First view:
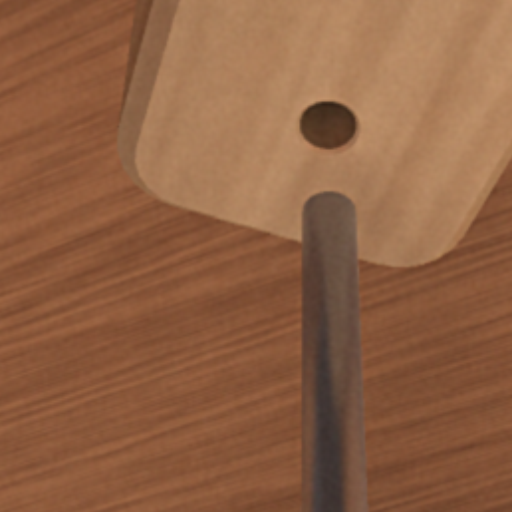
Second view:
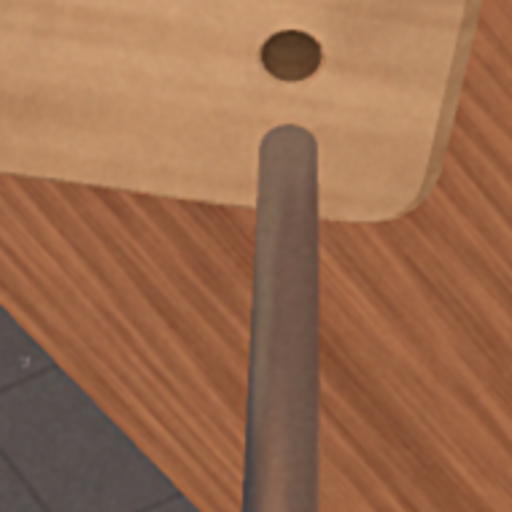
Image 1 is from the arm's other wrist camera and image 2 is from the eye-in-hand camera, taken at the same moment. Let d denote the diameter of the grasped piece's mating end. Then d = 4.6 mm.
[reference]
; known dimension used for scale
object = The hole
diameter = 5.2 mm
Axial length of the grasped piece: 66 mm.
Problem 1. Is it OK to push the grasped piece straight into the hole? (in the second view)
Yes. It's lined up and straight, so slide it straight in.
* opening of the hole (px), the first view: (328, 128)
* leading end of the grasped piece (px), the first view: (329, 211)
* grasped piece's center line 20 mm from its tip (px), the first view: (332, 390)
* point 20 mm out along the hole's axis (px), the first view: (332, 285)
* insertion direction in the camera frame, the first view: [-0.06, -0.82, 0.57]
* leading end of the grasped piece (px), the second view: (288, 147)
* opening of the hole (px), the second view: (291, 58)
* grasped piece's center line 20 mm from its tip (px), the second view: (284, 350)
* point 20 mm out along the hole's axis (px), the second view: (288, 225)
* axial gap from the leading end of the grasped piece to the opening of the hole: 11.2 mm
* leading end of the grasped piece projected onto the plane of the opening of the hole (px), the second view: (290, 59)
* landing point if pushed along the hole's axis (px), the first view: (327, 127)
